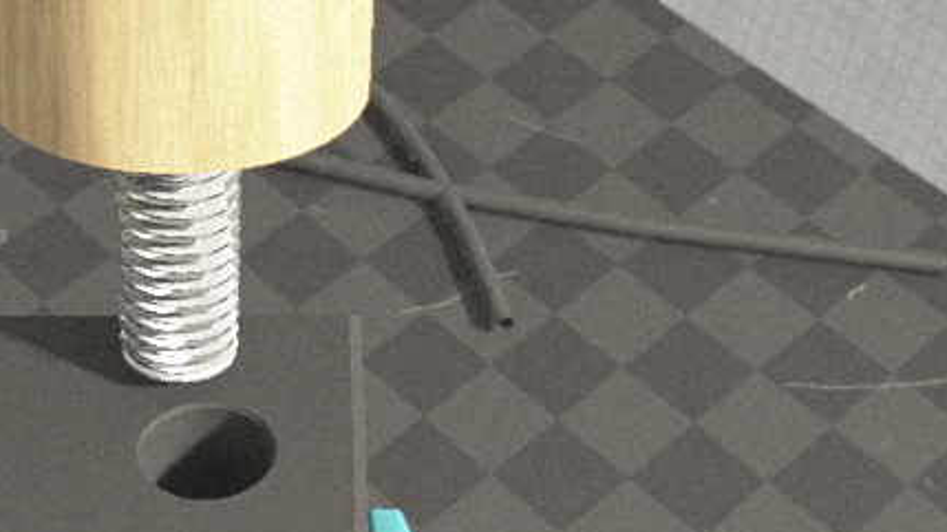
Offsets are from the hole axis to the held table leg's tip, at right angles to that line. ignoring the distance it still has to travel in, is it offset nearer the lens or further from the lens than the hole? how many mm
further from the lens, 11 mm

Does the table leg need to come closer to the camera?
Yes.

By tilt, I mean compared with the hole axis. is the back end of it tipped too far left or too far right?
right

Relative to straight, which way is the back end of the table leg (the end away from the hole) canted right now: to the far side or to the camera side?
Far side

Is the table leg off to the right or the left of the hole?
It's off to the left.
